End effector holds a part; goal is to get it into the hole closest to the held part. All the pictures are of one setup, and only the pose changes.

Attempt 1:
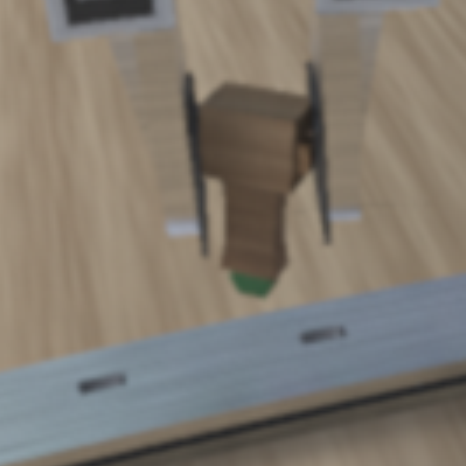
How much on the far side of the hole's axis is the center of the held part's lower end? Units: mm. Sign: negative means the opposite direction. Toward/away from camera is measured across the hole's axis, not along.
-2.8
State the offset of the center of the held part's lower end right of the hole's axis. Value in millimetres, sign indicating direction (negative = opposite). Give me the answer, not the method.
-11.7

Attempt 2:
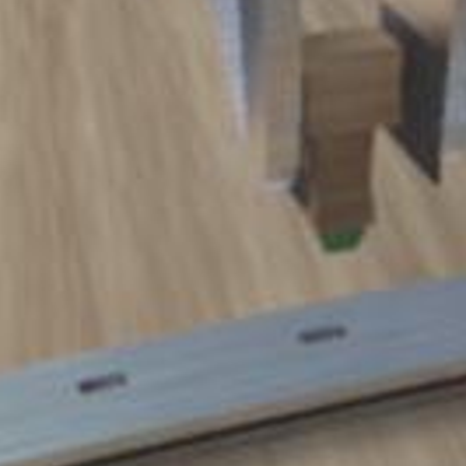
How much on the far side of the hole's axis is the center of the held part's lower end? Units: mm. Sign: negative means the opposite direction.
-8.3
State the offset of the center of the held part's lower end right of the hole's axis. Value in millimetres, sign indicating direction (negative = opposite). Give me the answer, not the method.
+3.0

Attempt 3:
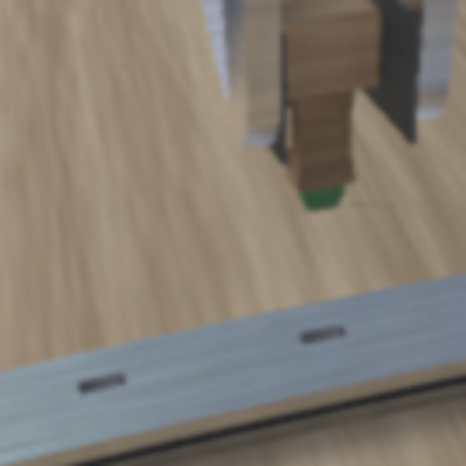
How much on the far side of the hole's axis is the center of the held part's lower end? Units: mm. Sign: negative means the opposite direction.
0.0
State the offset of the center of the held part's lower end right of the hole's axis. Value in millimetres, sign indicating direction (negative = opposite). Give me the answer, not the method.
0.0

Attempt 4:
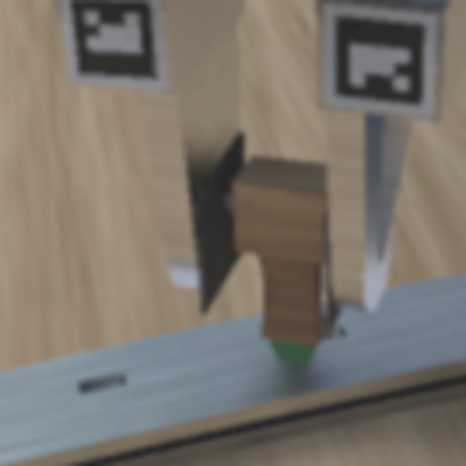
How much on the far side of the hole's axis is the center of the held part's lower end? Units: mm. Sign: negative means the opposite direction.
-7.1
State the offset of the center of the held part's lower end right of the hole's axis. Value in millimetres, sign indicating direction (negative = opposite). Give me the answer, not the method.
-5.0

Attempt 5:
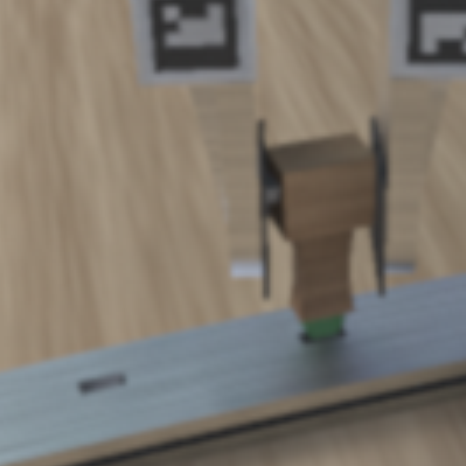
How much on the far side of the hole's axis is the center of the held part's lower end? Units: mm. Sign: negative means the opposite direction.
+0.2
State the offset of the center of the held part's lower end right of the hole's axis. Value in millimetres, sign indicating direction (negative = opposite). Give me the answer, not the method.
0.0

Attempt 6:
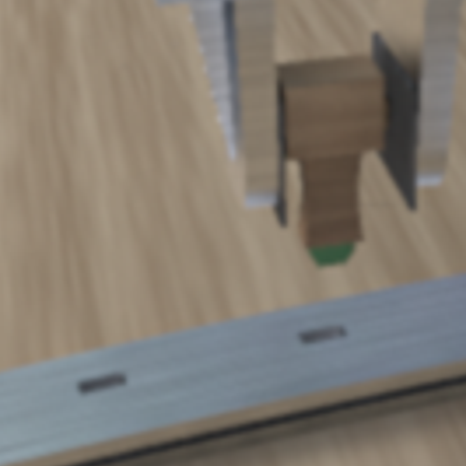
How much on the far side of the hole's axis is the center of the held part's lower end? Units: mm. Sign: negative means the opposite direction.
+0.6
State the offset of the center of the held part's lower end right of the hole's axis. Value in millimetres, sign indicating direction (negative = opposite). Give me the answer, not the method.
+1.6

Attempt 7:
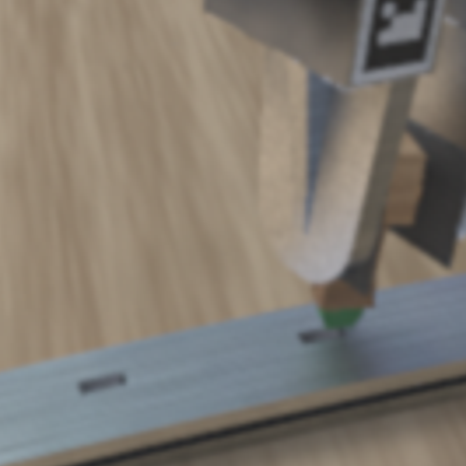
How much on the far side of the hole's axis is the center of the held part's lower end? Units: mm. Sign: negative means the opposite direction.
+1.0
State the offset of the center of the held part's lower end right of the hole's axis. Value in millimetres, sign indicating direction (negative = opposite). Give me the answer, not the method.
+2.8

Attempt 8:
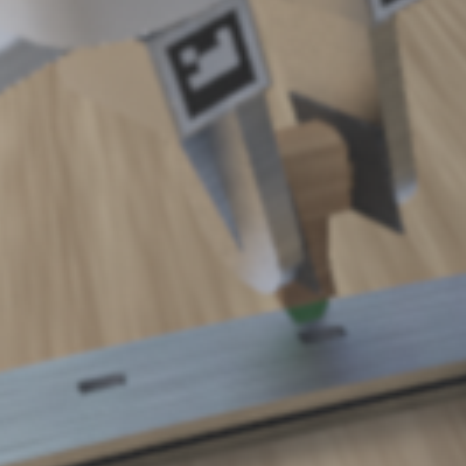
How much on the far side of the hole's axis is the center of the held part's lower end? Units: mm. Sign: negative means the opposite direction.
+3.8
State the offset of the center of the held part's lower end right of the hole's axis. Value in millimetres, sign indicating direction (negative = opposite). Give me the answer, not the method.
-2.6
